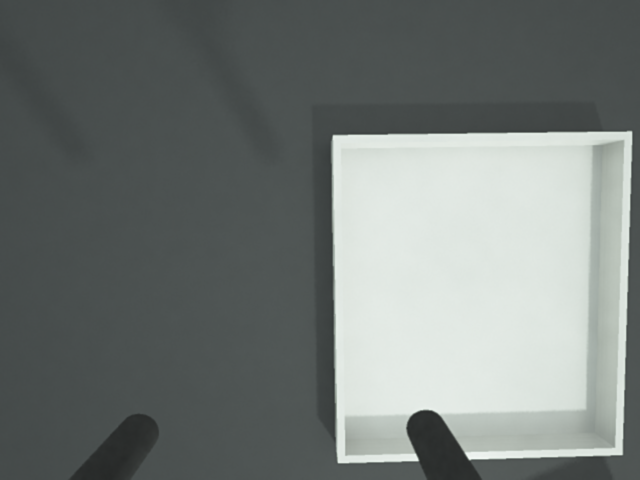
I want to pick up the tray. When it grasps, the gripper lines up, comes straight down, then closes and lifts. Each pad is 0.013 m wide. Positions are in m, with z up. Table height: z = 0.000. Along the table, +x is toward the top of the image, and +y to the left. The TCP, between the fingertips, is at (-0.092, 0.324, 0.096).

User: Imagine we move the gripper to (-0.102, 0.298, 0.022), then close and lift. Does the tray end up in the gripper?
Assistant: No

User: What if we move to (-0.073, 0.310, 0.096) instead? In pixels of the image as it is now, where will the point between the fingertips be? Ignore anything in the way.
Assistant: (326, 373)

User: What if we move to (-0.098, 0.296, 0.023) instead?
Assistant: (348, 362)

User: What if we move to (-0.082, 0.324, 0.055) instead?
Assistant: (290, 355)

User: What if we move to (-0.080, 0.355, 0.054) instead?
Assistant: (220, 350)
